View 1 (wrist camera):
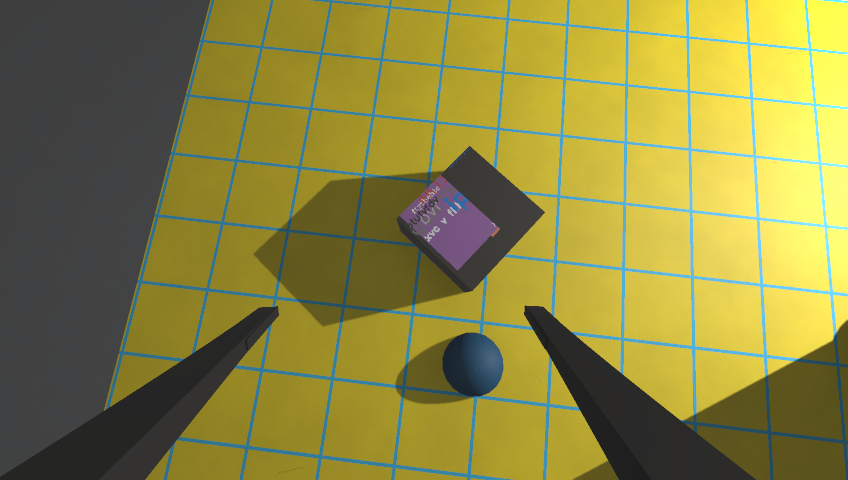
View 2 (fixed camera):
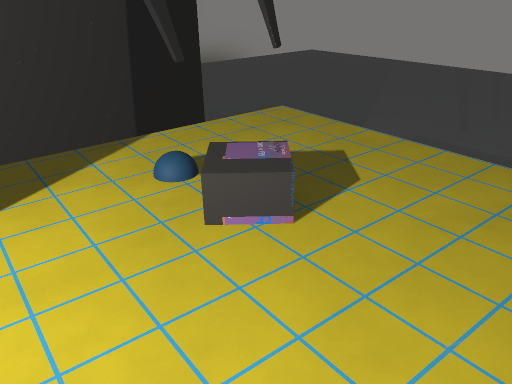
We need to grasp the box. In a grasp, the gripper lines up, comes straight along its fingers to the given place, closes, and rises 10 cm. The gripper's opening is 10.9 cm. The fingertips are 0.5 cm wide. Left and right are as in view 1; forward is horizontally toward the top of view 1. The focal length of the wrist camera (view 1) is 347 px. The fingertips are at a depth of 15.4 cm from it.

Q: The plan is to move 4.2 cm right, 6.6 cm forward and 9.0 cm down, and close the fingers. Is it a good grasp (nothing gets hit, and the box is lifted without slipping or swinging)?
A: Yes.

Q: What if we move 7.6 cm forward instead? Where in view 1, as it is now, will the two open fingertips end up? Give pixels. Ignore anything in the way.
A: (290, 150) and (516, 149)

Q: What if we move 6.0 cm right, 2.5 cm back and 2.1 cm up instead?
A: (412, 379) and (706, 378)

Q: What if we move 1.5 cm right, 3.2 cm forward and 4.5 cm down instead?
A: (340, 252) and (525, 252)
